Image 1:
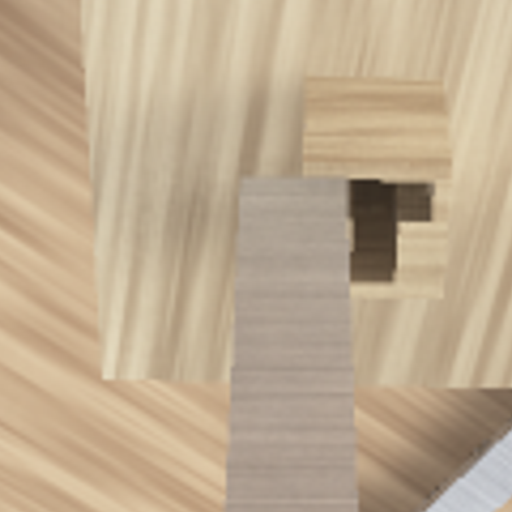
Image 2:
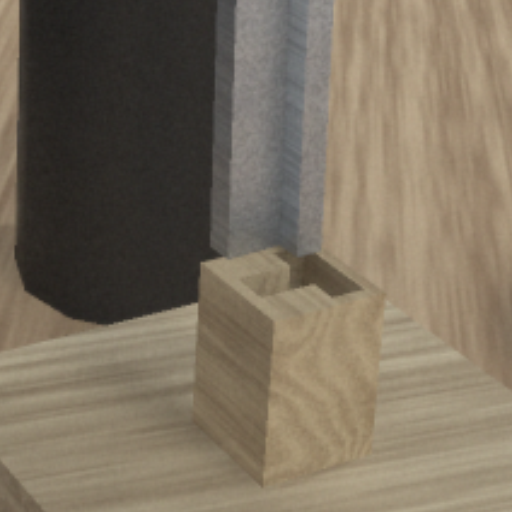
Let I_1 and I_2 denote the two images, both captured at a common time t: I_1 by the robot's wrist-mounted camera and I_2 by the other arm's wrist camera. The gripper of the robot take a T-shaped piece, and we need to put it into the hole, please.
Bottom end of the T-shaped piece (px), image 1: [293, 225]
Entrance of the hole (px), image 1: [374, 232]
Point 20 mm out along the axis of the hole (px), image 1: [378, 331]
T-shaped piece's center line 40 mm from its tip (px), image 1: [291, 453]
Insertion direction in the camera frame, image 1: [0.00, -0.66, 0.75]
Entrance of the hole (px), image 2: [292, 277]
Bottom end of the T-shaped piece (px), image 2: [257, 242]
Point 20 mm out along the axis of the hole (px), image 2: [303, 119]
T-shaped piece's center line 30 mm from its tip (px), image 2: [266, 9]
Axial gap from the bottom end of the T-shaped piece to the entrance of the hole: 0.4 mm
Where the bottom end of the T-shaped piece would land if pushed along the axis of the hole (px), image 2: [257, 244]
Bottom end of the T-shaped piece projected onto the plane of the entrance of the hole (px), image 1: [293, 223]
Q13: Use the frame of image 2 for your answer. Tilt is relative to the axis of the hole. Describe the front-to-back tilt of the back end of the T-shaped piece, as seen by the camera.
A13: Leaning toward the camera
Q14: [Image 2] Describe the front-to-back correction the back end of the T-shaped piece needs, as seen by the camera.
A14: Leaning away from the camera
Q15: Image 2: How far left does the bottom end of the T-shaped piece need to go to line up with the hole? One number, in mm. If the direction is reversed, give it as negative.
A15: -4.3
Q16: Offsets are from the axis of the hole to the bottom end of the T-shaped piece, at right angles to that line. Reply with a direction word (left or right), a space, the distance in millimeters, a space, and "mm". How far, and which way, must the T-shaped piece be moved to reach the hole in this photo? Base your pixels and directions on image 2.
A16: right 4.3 mm
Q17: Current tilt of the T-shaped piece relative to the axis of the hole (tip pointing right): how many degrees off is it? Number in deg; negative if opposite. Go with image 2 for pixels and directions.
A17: +1
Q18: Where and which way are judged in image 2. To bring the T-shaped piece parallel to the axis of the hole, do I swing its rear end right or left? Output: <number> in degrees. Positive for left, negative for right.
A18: -1
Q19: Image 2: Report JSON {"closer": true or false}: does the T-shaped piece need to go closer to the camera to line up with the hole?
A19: {"closer": true}
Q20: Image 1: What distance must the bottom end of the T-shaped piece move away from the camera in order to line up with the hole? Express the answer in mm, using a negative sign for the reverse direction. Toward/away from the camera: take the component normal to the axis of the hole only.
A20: +1.2
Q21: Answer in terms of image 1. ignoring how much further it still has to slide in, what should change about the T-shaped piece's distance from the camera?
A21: make it farther
